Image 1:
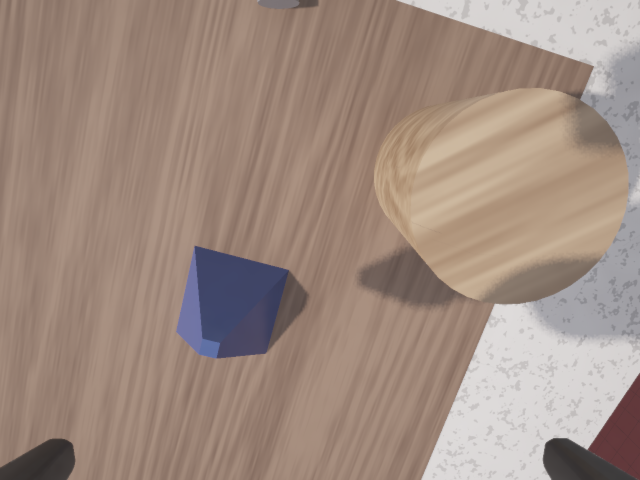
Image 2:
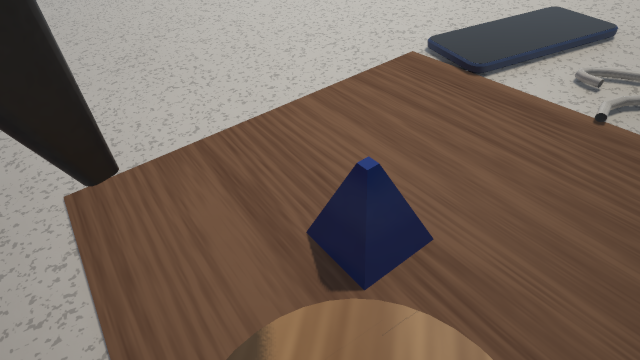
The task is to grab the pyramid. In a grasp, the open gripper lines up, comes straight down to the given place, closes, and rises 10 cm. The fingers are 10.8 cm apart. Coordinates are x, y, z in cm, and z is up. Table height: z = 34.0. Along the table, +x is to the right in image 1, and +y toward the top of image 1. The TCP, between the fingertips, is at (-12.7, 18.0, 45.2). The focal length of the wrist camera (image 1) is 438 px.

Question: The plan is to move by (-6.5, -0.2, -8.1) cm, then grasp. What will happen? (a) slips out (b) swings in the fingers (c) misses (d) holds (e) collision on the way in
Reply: d

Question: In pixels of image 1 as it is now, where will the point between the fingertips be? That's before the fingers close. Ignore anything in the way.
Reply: (154, 315)

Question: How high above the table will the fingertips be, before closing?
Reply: 3.1 cm

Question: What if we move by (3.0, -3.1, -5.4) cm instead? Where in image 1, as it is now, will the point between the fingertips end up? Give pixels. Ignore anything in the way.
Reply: (392, 419)
